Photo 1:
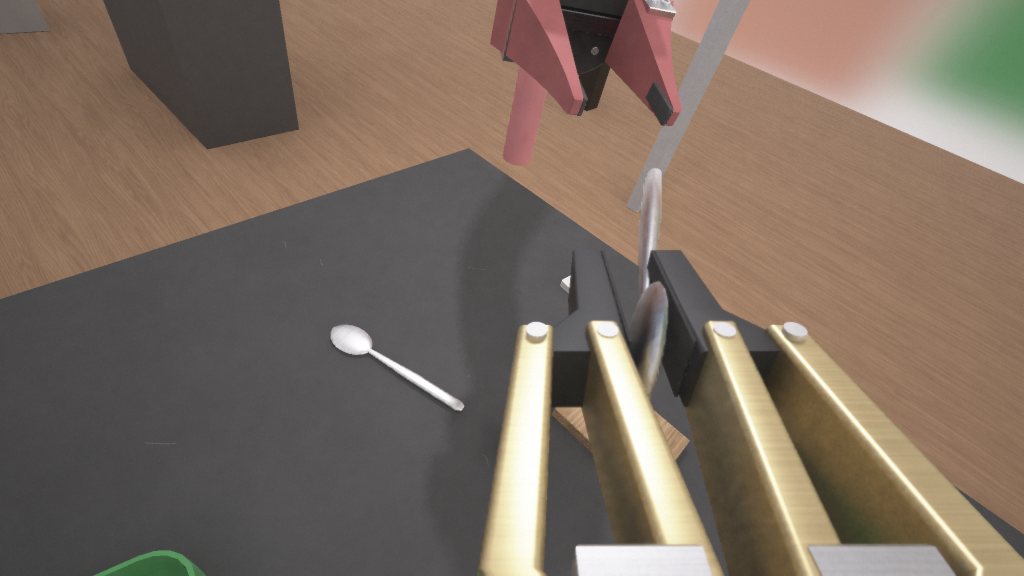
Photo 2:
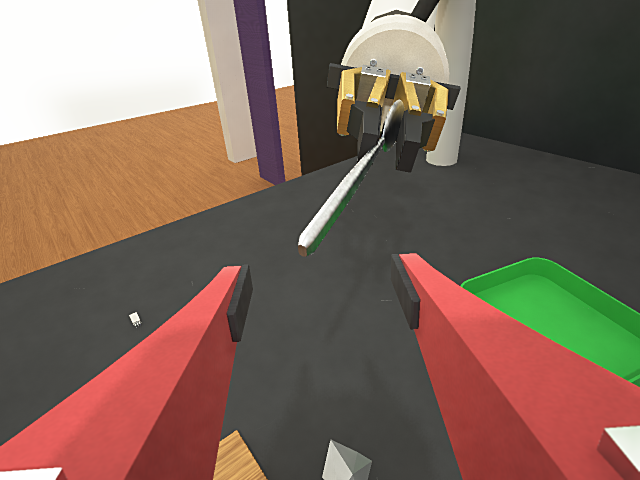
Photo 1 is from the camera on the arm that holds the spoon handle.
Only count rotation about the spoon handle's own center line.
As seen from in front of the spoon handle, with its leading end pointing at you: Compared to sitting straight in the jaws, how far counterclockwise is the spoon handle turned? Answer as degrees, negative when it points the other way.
11

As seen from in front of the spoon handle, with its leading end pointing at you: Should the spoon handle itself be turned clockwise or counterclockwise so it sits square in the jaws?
Clockwise

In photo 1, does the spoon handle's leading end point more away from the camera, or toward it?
Away
